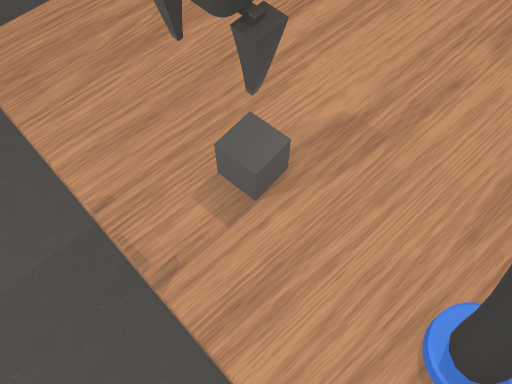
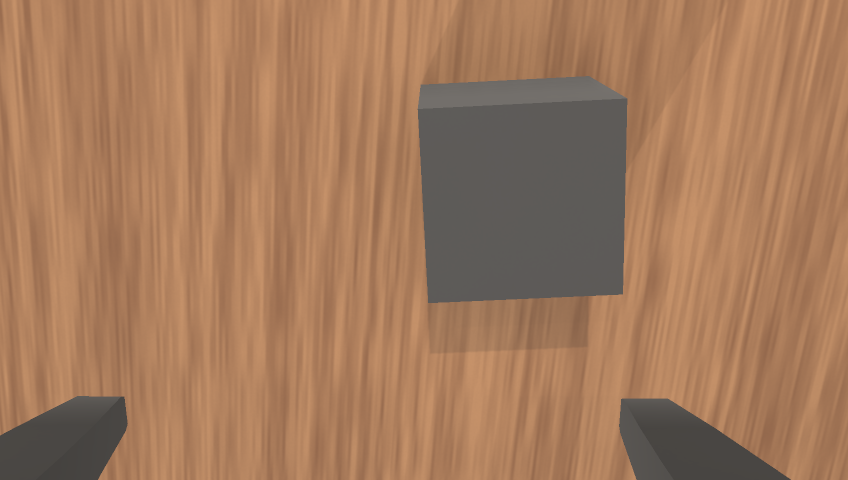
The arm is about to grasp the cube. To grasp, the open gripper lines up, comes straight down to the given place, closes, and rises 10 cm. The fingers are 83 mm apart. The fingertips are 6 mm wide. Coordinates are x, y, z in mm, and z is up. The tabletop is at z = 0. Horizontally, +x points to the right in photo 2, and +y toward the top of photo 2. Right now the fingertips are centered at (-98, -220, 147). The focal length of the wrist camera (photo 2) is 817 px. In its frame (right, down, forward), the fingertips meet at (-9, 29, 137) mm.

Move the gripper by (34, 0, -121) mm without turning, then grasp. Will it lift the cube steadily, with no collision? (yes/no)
yes

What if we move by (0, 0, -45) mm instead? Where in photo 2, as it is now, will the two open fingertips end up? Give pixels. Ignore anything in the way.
(199, 308) and (575, 309)

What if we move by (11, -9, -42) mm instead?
(248, 351) and (625, 353)

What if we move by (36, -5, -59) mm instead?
(367, 307) and (717, 308)
